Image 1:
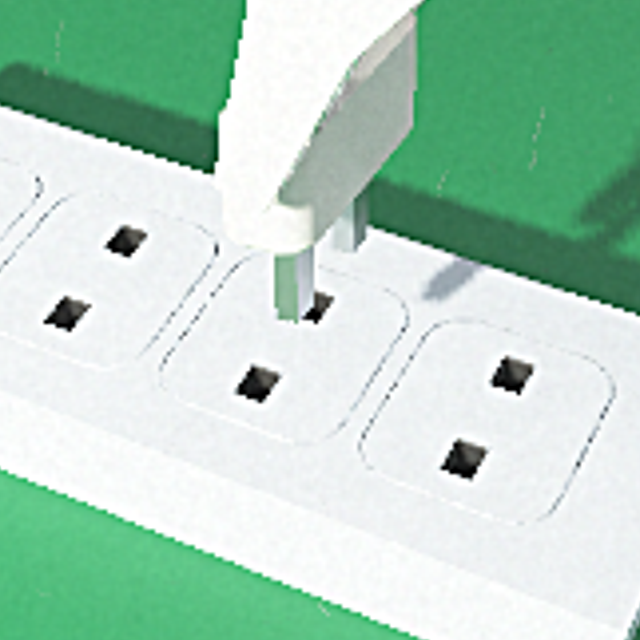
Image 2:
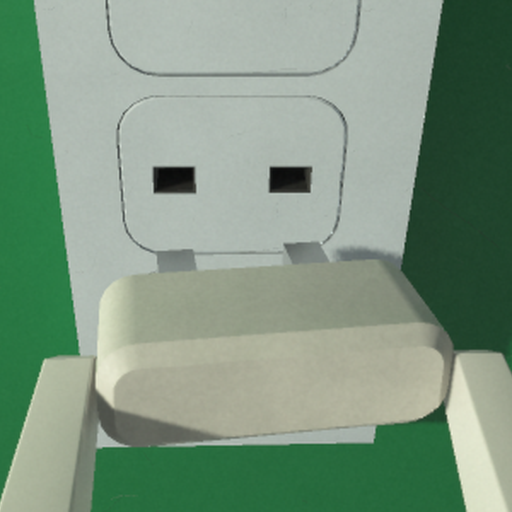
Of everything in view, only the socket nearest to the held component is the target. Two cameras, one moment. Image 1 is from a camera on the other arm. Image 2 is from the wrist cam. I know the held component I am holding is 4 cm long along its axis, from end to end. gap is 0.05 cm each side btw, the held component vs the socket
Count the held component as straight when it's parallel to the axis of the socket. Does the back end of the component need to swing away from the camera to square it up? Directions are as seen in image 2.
Yes

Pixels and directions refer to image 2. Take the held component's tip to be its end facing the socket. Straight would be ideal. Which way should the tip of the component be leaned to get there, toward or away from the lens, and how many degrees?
Toward the lens, 8°

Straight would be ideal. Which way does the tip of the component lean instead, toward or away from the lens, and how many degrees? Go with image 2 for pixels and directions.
Away from the lens, 8°

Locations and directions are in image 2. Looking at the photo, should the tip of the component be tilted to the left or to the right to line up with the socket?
To the right.

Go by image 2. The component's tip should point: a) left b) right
b

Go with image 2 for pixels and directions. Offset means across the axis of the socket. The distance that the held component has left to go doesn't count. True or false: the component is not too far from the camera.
False

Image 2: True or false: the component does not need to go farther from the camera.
True
